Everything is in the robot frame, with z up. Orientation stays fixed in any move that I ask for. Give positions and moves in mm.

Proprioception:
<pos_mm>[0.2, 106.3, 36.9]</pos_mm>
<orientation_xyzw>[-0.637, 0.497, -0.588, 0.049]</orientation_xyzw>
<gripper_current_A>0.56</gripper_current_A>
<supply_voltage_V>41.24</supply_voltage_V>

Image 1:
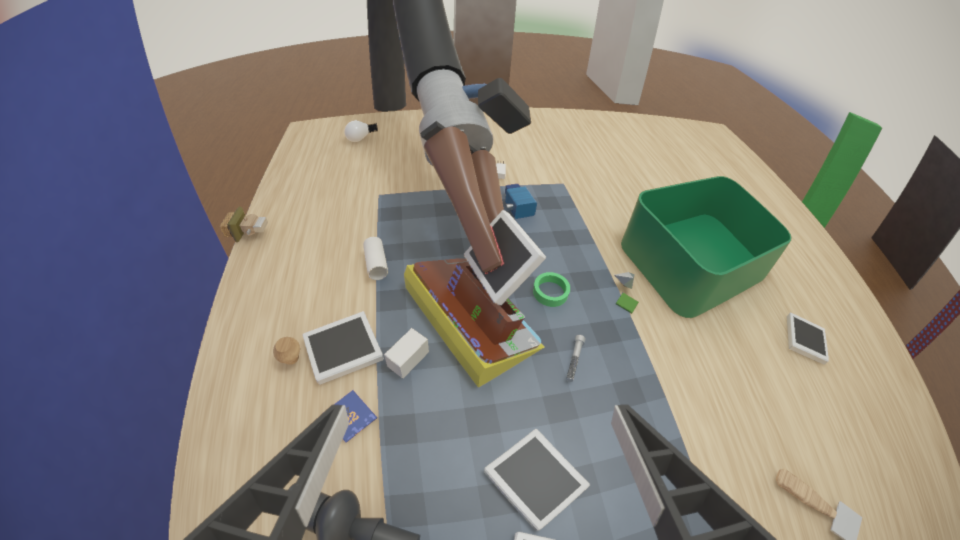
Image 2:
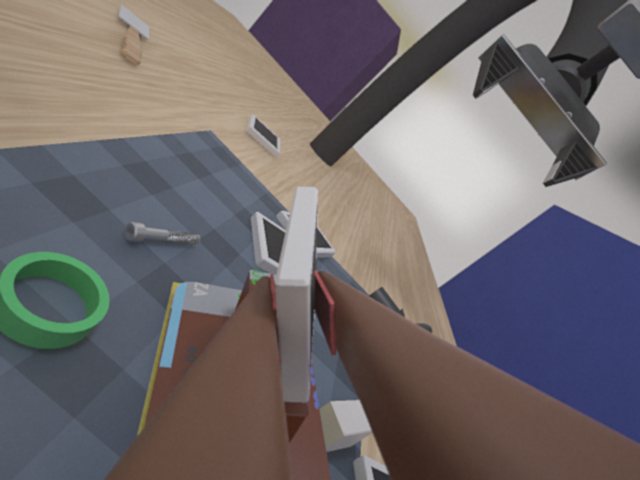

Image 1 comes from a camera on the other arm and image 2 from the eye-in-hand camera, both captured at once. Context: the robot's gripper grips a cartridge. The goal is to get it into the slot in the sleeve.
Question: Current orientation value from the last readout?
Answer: [-0.637, 0.497, -0.588, 0.049]
